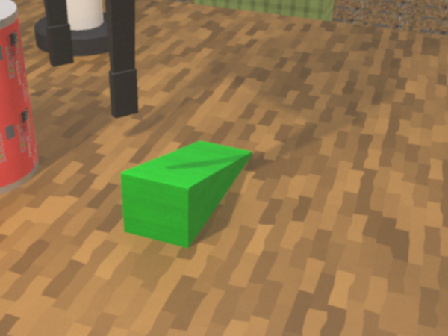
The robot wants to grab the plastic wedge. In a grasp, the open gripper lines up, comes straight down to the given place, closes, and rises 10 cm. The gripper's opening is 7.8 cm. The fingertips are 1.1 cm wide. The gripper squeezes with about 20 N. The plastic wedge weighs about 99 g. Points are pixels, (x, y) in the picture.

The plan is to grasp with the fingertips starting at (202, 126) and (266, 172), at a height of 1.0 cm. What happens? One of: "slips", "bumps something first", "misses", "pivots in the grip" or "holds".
slips
